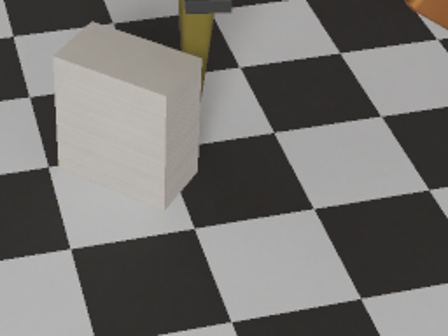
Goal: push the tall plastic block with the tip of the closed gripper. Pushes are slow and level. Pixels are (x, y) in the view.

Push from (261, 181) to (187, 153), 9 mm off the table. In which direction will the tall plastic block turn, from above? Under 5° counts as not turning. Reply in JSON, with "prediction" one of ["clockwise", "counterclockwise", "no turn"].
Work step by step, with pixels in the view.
In the view, it goes mostly left.
The center of mass is at (127, 115). Projected to the push's height, it's at (127, 155).
The push's line passes above the center of mass.
Pushing left, above the center of mass, turns it counterclockwise.
Answer: {"prediction": "counterclockwise"}
